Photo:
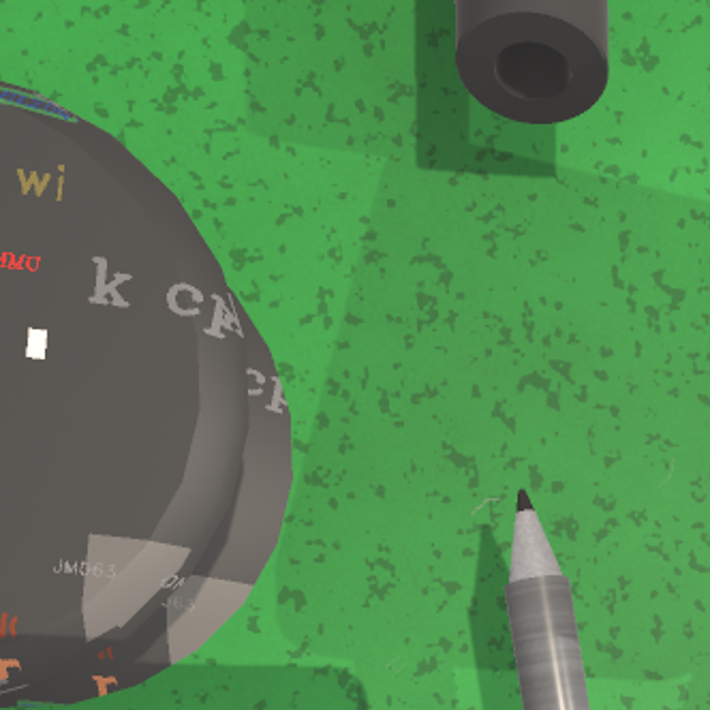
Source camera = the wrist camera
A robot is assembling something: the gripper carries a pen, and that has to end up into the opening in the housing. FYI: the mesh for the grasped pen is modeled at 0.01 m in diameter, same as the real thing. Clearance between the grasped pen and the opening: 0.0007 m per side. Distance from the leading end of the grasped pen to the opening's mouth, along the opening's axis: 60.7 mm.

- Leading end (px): (521, 489)
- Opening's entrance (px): (532, 72)
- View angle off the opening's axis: 53°
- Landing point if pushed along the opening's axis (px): (517, 92)
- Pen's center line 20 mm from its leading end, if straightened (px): (523, 620)
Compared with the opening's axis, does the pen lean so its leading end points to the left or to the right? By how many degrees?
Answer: 8° left
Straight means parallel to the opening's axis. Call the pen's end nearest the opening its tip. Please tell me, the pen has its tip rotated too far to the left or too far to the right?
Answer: Too far to the left.
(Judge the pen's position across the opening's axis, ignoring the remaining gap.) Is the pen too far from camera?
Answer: Yes
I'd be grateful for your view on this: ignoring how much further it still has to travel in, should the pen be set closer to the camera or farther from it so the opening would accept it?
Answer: closer
